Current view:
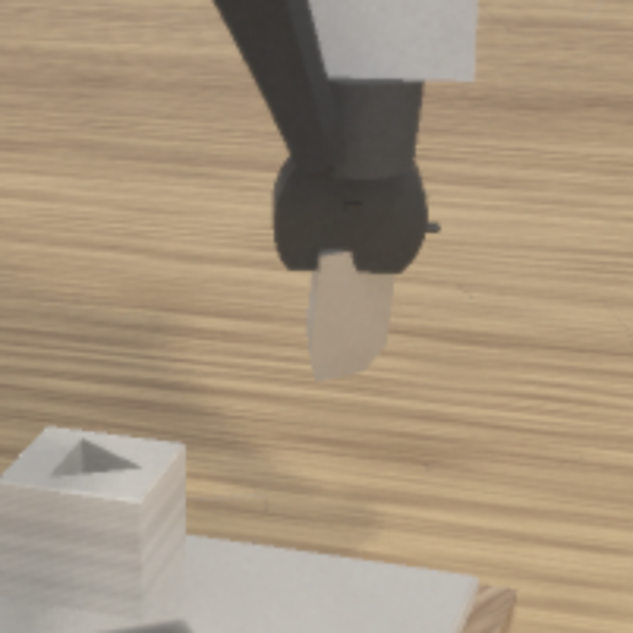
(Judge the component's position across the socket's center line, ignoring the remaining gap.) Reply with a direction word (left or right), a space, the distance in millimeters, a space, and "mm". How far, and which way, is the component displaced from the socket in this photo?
right 31 mm
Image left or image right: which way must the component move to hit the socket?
Image left
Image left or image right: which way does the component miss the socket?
Image right
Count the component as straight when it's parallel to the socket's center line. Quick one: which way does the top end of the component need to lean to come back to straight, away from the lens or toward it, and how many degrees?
Away from the lens, 2°
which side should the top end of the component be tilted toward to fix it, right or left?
left
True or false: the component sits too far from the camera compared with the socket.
True
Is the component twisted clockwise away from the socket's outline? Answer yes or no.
No
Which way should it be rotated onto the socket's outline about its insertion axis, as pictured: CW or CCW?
CW
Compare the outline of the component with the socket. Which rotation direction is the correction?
Clockwise
